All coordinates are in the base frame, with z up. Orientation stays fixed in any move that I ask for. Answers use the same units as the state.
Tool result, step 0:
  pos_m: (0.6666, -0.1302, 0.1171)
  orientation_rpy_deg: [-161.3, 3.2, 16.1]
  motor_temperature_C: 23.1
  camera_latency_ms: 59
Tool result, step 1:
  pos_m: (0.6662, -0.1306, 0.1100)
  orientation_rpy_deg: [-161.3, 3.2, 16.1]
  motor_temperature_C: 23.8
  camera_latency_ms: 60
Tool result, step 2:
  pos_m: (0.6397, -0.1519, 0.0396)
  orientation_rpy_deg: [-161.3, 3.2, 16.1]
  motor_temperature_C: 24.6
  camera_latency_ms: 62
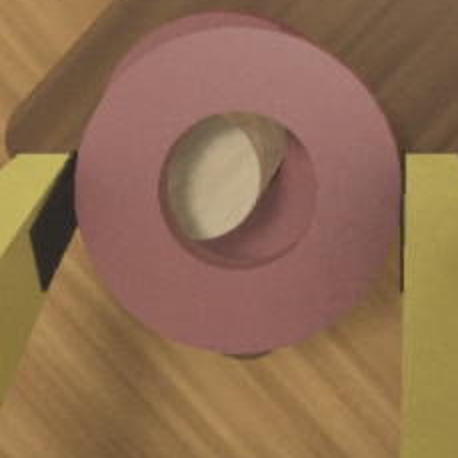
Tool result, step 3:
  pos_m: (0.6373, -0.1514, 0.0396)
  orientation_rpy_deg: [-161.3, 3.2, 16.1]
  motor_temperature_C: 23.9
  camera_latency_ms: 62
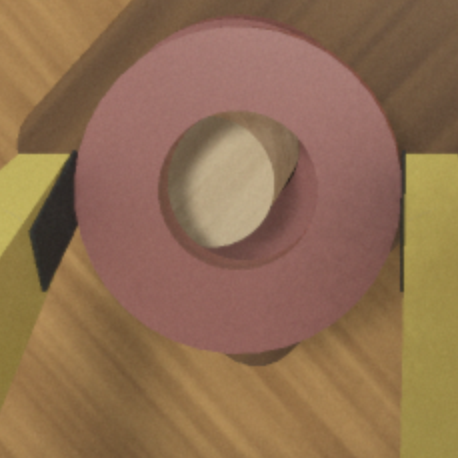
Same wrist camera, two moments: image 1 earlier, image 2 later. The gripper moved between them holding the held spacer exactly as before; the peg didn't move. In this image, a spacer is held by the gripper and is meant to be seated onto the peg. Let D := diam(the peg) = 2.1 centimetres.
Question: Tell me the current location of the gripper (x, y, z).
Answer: (0.6373, -0.1514, 0.0396)
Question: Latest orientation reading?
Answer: [-161.3, 3.2, 16.1]
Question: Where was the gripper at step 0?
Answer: (0.6666, -0.1302, 0.1171)
